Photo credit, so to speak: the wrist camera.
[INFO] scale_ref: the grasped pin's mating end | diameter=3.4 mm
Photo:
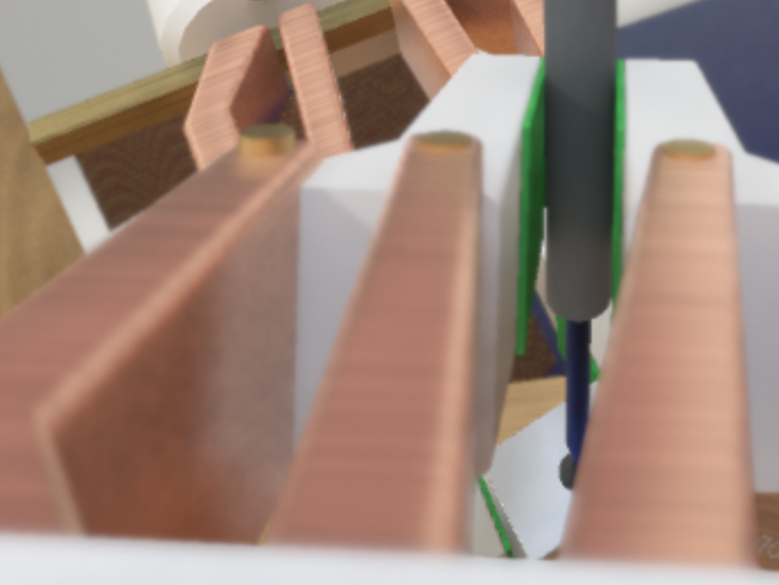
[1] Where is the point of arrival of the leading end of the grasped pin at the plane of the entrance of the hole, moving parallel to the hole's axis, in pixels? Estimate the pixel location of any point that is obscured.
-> (577, 469)
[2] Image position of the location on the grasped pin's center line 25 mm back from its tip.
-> (578, 334)
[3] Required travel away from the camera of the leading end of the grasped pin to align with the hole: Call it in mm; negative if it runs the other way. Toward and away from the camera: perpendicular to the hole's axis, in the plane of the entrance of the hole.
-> 0
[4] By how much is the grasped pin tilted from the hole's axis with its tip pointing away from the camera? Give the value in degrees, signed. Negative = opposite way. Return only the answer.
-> -21
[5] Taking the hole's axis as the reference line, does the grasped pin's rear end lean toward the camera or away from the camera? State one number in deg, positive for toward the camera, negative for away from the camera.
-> -21
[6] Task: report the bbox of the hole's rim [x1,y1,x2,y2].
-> [558, 451, 595, 492]
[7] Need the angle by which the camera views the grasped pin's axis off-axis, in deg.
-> 37°
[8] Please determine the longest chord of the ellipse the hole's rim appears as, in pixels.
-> 41 px
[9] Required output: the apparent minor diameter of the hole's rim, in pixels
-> 37 px
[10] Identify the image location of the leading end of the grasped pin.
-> (577, 466)
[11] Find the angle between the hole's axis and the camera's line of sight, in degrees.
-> 16°
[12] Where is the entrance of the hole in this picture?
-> (576, 471)
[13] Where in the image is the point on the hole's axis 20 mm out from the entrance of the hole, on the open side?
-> (575, 421)
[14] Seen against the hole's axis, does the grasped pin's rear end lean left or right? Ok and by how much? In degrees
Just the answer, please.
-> Right, 1°
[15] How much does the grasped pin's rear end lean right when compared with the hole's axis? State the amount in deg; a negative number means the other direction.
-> +1
